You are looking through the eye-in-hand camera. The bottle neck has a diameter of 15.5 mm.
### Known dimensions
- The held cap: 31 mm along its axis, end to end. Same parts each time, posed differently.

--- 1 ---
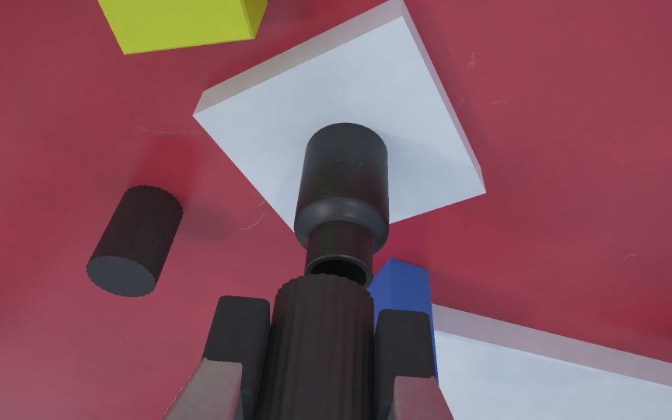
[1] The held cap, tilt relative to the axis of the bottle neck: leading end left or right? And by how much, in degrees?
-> 0°
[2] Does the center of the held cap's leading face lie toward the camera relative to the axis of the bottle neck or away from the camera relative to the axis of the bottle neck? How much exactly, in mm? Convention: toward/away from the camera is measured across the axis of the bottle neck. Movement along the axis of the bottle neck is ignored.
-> 0.4 mm away
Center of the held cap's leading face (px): [324, 303]

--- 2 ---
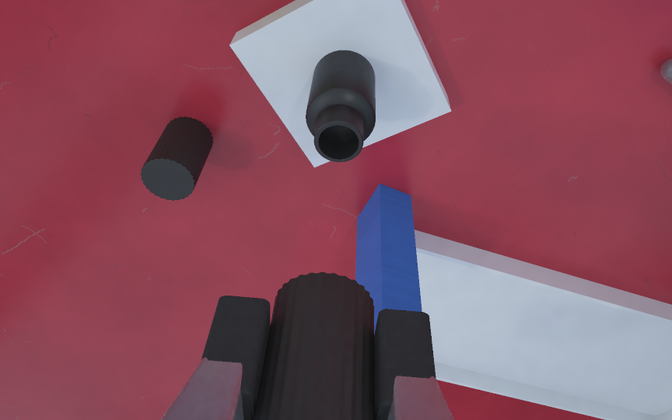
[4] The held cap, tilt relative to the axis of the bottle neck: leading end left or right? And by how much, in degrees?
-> 0°
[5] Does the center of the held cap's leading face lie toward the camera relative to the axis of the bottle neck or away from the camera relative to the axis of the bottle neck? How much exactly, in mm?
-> 0.4 mm toward
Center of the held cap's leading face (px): [324, 305]

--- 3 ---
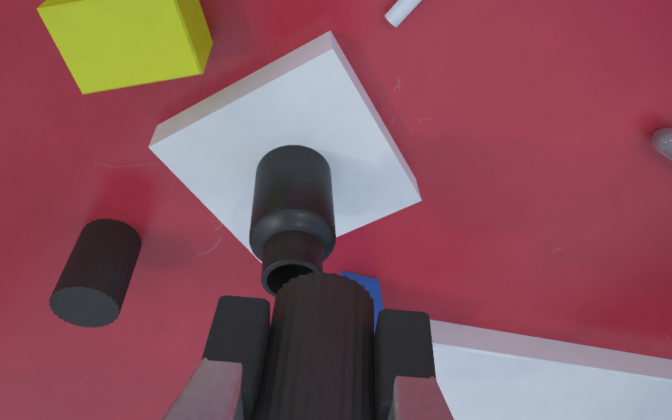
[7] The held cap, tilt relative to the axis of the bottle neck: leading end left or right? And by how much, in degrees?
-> 6° right
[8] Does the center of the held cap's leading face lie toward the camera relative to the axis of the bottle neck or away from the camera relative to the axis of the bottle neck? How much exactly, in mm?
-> 9.6 mm toward
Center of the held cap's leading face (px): [324, 305]

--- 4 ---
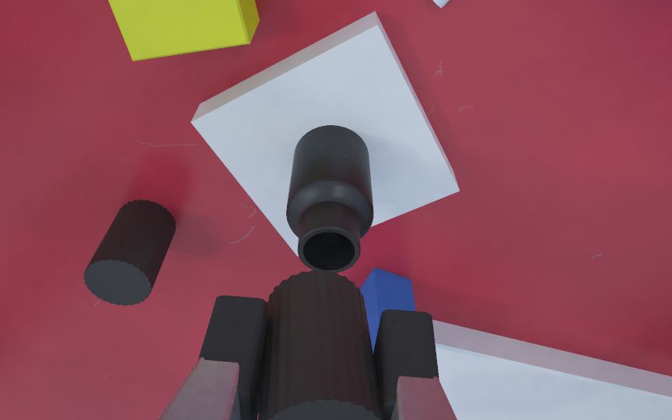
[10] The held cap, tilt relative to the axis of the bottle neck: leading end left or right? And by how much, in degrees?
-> 4° left
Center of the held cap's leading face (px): [315, 308]

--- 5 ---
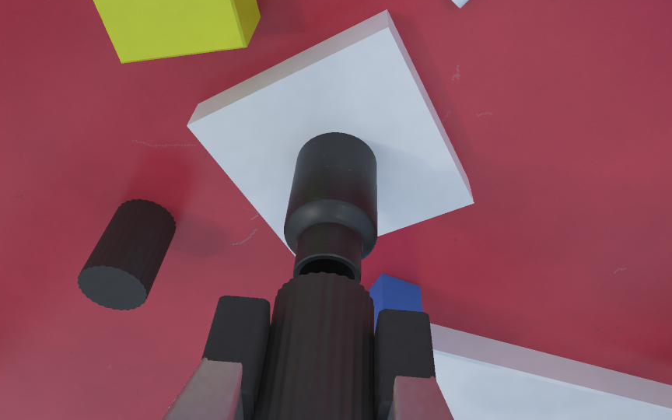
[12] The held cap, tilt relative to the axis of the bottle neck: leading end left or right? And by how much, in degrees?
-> 0°
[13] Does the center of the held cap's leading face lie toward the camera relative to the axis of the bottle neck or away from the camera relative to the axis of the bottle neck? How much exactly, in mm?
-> 0.0 mm
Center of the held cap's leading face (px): [324, 305]

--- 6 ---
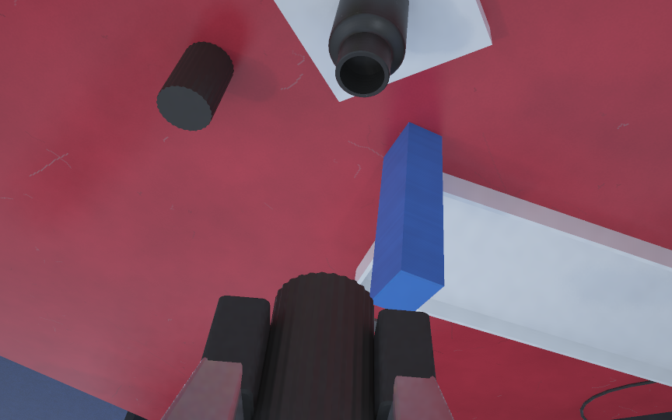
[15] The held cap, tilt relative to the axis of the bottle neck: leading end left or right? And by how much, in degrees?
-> 4° left
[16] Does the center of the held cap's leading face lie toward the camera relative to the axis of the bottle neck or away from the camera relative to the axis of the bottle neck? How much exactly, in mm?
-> 14.6 mm away
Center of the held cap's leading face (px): [324, 305]
